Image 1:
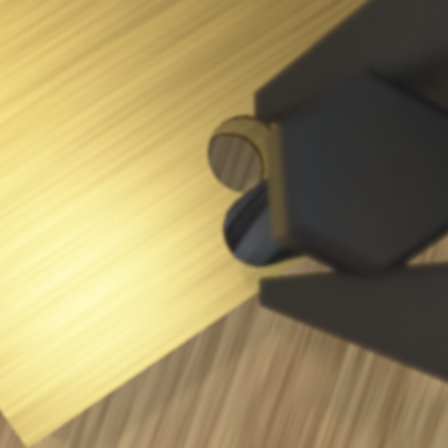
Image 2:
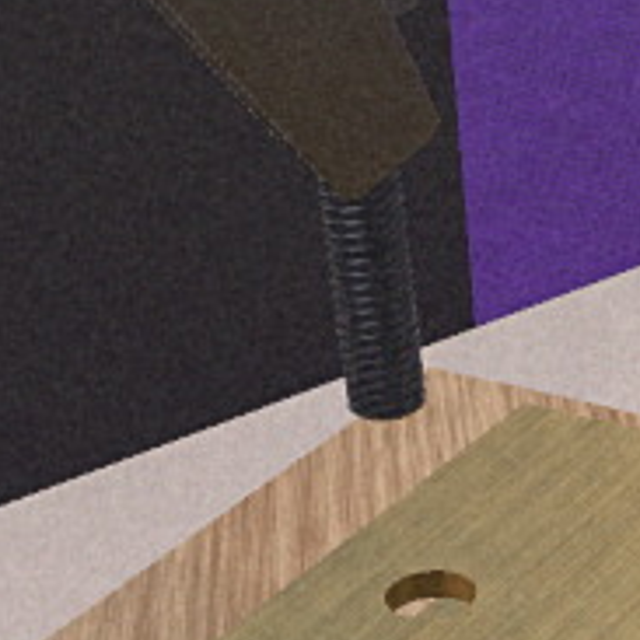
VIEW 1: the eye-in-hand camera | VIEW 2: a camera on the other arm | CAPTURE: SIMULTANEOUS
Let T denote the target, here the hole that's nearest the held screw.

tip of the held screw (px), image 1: (258, 230)
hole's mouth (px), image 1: (246, 154)
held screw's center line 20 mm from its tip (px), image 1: (298, 210)
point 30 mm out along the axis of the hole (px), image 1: (290, 115)
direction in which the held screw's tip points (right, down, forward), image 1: [-0.18, 0.00, 0.98]
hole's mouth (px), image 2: (430, 594)
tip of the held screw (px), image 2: (387, 403)
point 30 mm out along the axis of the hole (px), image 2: (401, 316)
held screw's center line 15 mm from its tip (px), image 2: (369, 263)
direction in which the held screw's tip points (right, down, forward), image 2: [0.06, 0.79, 0.62]
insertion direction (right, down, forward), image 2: [0.05, 0.81, 0.59]
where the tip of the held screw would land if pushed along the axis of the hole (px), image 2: (404, 548)
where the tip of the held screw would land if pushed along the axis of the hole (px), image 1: (237, 238)

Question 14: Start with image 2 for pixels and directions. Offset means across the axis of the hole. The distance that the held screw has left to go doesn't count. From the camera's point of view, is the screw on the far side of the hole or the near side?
The far side

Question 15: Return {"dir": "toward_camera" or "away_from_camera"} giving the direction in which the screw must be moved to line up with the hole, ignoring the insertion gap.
{"dir": "toward_camera"}

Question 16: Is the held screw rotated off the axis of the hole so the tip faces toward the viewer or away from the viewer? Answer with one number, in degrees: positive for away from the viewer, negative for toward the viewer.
+2.2

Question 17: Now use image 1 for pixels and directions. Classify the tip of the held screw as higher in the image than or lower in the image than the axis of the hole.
lower

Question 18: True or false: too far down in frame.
True
